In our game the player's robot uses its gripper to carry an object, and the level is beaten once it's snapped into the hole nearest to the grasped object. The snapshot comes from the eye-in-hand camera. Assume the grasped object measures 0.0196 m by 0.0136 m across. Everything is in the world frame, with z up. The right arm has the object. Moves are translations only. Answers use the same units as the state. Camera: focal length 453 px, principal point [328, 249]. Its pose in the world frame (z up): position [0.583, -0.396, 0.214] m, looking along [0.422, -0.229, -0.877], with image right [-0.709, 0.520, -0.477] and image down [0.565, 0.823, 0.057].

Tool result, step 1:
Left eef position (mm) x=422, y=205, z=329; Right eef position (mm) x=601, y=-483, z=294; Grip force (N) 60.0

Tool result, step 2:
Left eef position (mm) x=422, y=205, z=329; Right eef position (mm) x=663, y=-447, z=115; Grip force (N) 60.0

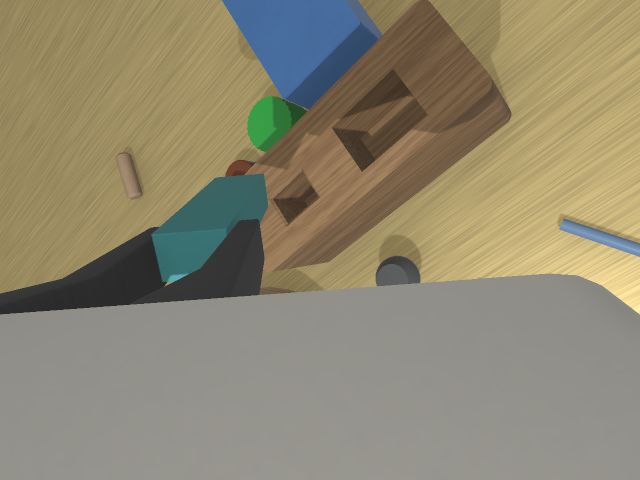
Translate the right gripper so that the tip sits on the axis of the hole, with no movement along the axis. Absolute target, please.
x=661, y=-444, z=115
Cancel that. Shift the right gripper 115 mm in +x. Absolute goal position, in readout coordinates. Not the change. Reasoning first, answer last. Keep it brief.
Now at x=663, y=-447, z=115
Move by x=115, y=0, z=0
x: 663 + 115 = 778
y: -447 + 0 = -447
z: 115 + 0 = 115
Final answer: x=778, y=-447, z=115
